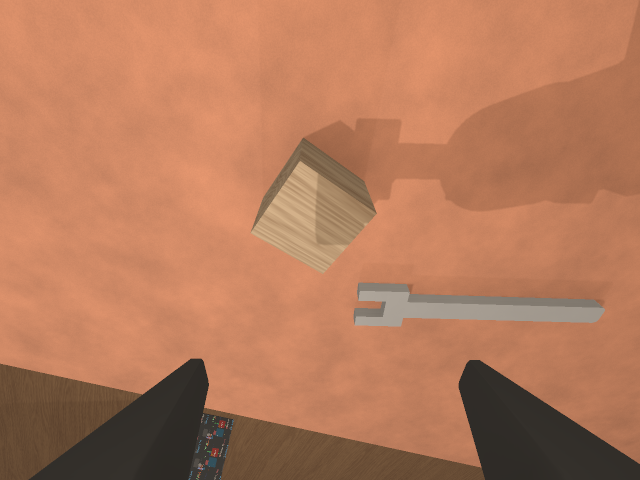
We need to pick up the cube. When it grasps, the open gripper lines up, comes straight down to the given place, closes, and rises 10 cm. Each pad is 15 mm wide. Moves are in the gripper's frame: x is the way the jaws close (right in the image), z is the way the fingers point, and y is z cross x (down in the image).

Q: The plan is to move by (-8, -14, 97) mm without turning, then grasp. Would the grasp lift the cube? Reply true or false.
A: false

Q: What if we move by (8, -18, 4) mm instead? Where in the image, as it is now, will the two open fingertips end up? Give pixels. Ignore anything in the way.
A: (224, 330) and (492, 332)
